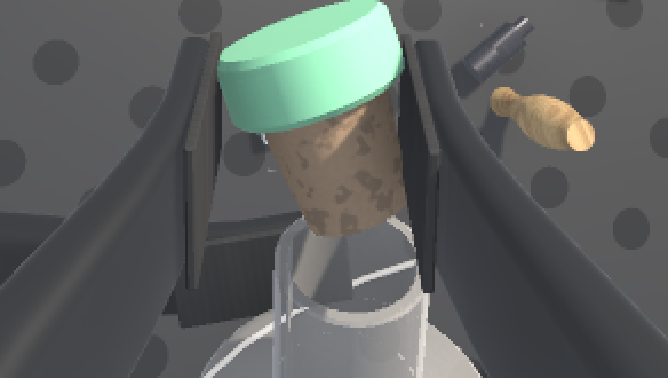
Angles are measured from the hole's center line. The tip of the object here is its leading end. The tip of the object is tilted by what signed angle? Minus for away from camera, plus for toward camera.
+20°
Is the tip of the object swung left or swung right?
It's swung right.
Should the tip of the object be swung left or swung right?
It should be swung left.
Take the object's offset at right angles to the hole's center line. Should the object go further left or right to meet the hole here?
left
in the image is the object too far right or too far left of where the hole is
too far right
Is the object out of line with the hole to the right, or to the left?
right
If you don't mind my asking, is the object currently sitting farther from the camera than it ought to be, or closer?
closer
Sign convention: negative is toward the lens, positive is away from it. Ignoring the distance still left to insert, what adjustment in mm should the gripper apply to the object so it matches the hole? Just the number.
1.8
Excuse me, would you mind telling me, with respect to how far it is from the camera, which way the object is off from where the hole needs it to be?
Too near the camera
